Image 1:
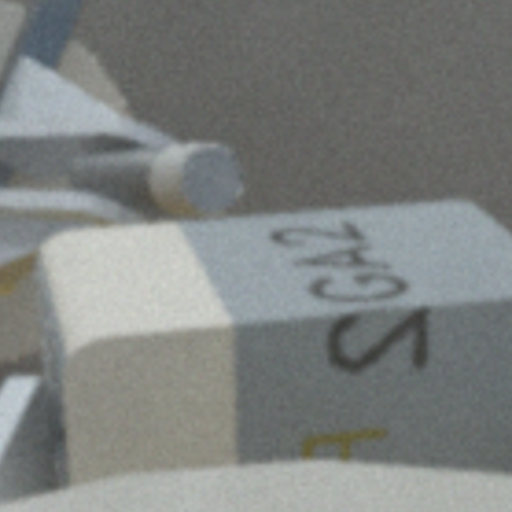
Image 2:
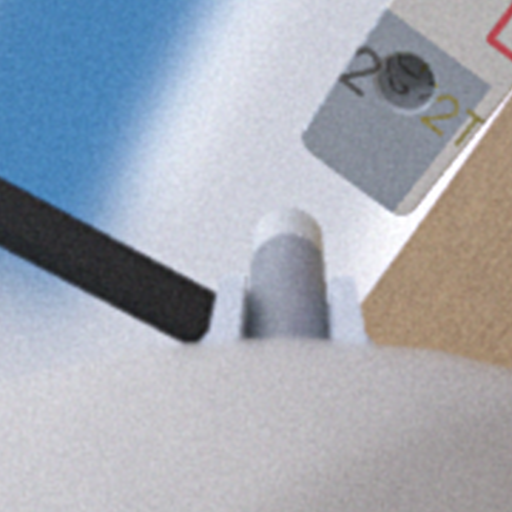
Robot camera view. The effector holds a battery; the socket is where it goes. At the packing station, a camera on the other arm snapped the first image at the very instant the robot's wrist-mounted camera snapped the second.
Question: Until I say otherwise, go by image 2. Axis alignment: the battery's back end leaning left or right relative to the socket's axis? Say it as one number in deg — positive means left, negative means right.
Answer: -21.2
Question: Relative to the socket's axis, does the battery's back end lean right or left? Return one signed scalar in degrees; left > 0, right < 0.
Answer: -21.2
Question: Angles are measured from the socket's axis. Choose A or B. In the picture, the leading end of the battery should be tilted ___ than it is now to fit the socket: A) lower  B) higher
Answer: B
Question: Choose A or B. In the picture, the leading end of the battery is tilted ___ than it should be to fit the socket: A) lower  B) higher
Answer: A
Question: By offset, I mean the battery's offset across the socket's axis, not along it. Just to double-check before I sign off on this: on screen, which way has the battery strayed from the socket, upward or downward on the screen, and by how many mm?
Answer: Downward, 4.2 mm
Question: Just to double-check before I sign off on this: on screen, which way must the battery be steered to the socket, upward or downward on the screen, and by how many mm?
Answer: Upward, 4.2 mm
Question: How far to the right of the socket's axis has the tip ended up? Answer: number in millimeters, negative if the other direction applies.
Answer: -1.6
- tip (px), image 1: (212, 179)
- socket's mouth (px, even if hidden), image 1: (268, 311)
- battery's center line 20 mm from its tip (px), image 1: (154, 180)
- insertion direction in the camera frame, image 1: [0.25, 0.41, -0.88]
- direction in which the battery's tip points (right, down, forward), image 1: [0.52, 0.13, -0.84]
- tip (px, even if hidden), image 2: (288, 239)
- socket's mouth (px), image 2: (405, 83)
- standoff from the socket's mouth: 56.1 mm
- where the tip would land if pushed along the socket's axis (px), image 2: (396, 103)
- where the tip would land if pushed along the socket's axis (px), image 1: (307, 315)
